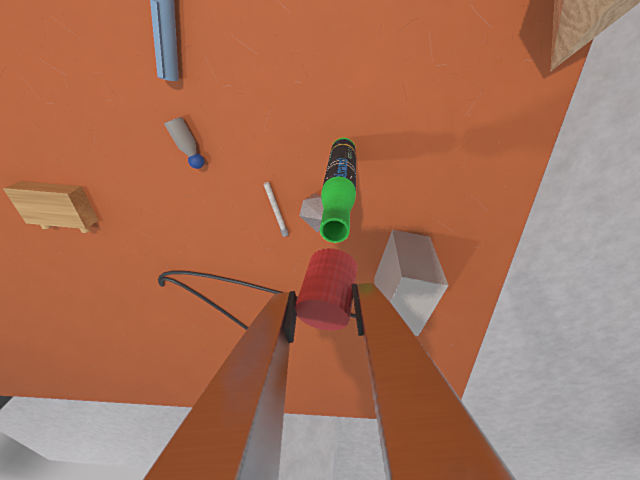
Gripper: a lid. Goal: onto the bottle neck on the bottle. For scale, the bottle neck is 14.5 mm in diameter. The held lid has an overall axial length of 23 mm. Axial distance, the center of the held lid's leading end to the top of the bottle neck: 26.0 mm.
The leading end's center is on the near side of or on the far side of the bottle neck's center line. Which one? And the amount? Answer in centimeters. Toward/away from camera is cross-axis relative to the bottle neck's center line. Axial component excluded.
Near side, 0.11 cm

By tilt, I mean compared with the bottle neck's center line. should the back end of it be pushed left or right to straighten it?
right

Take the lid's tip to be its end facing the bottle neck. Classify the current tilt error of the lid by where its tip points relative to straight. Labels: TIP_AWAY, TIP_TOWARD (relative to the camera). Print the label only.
TIP_TOWARD

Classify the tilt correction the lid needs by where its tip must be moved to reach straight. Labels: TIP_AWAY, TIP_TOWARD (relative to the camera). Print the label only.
TIP_AWAY
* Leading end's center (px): (333, 265)
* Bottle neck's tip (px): (334, 231)
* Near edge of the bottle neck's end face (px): (335, 218)
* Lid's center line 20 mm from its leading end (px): (323, 308)
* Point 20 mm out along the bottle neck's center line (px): (331, 257)
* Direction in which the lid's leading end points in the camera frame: [0.21, -0.67, 0.72]
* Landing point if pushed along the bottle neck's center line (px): (337, 229)
